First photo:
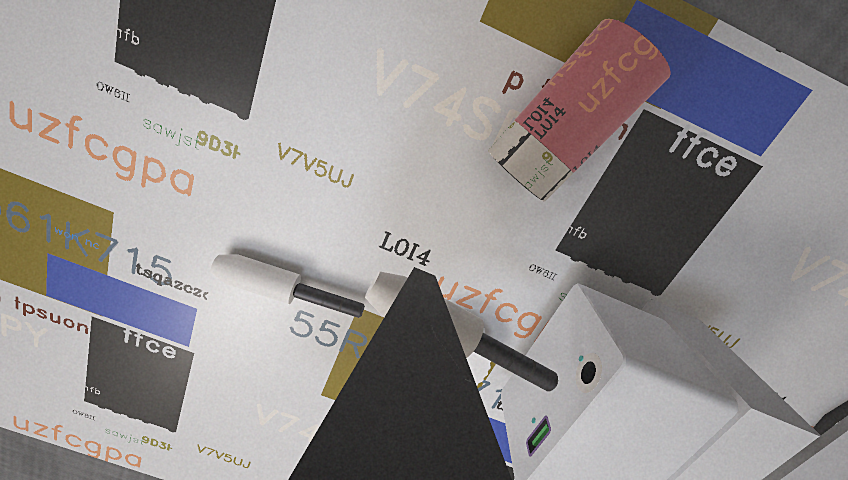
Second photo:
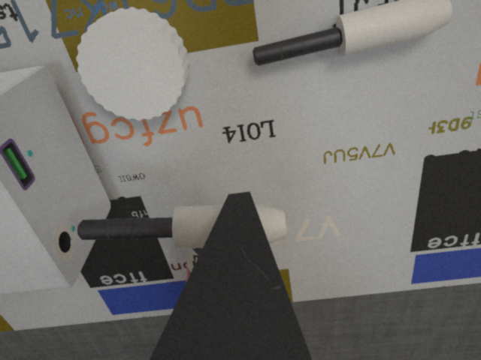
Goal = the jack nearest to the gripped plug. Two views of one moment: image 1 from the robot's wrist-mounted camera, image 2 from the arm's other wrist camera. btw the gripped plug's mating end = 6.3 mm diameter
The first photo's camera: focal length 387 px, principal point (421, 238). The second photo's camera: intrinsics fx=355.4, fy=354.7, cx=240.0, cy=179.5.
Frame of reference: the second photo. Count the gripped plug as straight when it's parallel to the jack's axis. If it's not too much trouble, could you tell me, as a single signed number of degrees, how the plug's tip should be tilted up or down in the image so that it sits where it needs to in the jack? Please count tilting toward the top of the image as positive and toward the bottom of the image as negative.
-5.3°
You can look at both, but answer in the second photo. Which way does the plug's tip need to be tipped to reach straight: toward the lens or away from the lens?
Away from the lens, by 5.1°.
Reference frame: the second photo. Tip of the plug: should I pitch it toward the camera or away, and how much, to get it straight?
Away, 5.1°
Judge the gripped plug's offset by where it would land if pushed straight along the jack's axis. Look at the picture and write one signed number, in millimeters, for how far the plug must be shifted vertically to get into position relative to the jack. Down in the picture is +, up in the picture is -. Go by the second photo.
+3 mm
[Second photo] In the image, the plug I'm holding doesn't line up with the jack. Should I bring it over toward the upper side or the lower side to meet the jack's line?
lower
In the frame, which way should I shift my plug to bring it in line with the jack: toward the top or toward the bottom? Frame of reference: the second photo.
bottom
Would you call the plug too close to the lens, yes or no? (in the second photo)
Yes
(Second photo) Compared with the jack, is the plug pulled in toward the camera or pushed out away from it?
Pulled in
